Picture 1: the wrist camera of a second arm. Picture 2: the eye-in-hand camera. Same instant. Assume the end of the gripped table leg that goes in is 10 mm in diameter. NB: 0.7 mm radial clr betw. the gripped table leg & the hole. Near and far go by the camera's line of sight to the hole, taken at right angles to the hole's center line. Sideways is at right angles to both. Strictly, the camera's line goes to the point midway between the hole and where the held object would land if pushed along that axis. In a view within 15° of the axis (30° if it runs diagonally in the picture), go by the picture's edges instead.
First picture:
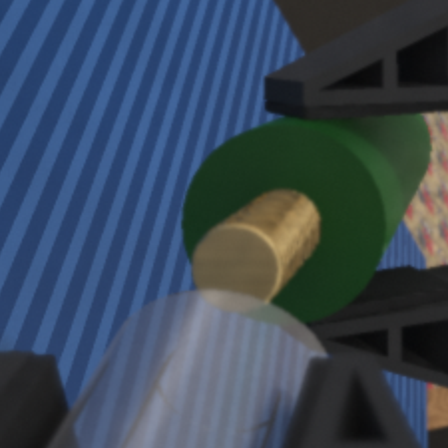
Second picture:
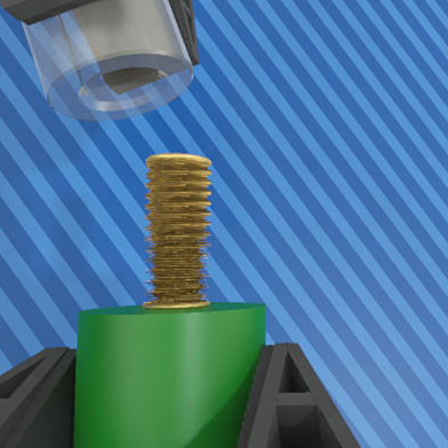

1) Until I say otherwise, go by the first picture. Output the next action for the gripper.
Swing the gripped table leg's tail end 8 degrees to the left and 19 degrees nearer to the camera, pivoting on its leading end. Move the gripped table leg 3.3 mm to the right and 2.5 mm further from the camera. Then slide it straight in.
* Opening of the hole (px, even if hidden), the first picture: x=224, y=379
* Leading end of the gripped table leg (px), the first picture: x=235, y=269
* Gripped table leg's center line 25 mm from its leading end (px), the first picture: x=288, y=221
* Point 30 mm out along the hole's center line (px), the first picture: x=292, y=213
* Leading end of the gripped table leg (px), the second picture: x=179, y=159
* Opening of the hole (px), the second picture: x=125, y=90
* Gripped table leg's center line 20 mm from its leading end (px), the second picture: x=177, y=290
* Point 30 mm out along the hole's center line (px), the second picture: x=189, y=272
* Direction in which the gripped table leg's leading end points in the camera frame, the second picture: [-0.02, -0.99, 0.11]
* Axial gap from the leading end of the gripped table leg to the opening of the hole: 12.8 mm
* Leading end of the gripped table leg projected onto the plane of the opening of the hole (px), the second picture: x=152, y=85
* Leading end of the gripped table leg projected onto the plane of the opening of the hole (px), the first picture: x=198, y=348

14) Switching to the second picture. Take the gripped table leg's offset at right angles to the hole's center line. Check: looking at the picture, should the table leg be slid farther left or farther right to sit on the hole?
Farther left
